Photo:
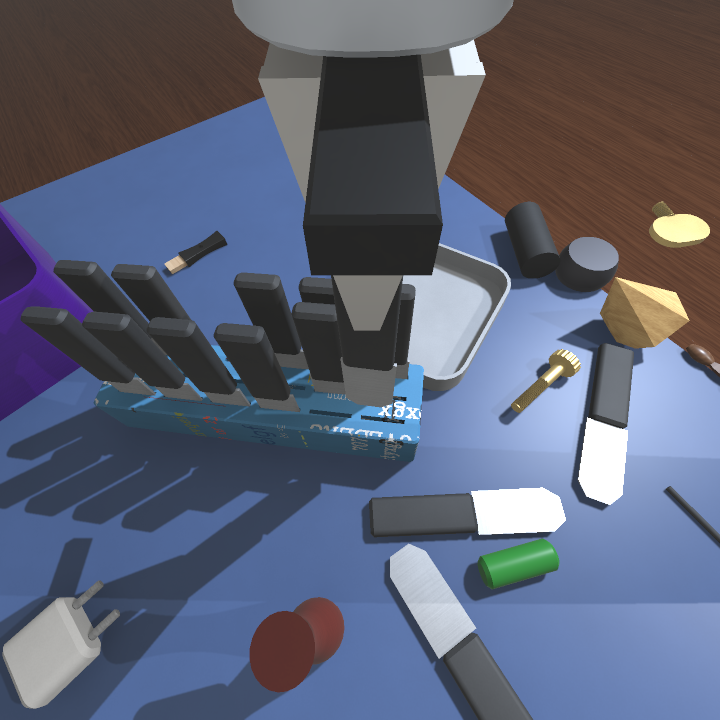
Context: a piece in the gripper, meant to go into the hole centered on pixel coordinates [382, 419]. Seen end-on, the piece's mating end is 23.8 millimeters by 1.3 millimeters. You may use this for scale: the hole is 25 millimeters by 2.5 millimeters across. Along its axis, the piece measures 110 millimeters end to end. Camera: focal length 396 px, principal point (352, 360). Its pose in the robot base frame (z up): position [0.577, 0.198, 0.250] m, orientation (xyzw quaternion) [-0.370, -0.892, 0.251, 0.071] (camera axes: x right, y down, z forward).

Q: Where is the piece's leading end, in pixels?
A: (369, 405)
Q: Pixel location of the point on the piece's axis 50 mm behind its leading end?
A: (368, 361)
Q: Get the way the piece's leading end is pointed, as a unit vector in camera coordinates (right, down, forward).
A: [0.04, 0.47, 0.88]
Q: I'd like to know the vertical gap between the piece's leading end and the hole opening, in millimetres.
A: 19 mm
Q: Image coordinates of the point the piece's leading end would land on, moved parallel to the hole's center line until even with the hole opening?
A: (370, 418)
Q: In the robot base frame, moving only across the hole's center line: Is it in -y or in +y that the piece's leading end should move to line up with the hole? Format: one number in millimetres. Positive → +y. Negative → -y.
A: 6
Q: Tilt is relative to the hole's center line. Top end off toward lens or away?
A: toward
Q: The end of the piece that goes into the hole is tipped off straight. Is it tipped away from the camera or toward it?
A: away
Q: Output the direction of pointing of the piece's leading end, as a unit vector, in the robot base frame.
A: [-0.02, -0.04, -1.00]
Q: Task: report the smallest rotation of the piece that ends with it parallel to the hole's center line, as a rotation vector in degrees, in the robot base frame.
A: [2, -1, 0]
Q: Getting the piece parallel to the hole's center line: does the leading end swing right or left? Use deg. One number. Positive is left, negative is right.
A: -0.9
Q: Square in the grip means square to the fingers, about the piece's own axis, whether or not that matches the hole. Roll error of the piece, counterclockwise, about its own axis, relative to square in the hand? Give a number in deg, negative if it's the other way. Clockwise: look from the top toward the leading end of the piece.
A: -8.0
